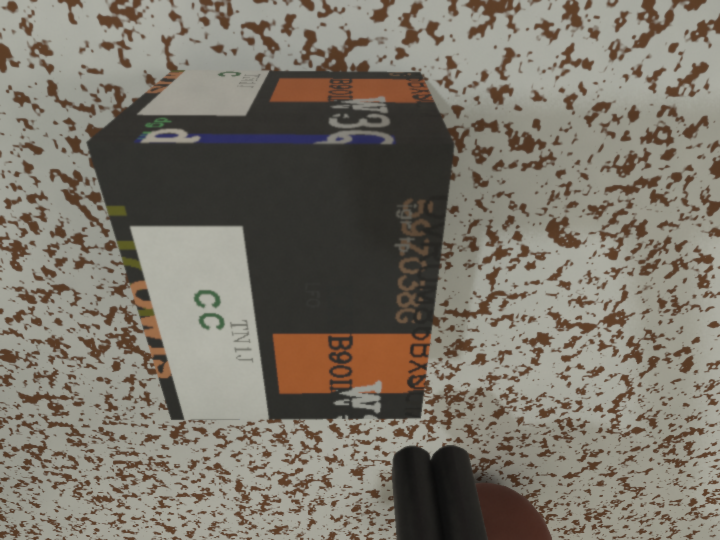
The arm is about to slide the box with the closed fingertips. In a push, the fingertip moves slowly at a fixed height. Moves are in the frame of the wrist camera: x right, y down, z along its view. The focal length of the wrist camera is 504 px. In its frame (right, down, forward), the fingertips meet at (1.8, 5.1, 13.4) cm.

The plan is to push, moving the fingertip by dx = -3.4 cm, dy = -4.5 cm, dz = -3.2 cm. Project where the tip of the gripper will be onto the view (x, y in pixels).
(283, 297)

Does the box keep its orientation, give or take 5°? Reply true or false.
true

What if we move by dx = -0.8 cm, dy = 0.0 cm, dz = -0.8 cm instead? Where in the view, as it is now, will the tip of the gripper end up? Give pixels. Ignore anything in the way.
(400, 473)

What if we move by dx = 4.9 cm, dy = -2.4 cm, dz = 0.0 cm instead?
(612, 370)

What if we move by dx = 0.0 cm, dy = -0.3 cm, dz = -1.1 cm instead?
(435, 467)

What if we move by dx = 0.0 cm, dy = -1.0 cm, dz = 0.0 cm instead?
(428, 423)

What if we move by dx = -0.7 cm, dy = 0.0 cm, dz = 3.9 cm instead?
(393, 418)

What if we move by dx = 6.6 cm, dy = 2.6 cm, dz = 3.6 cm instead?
(609, 497)
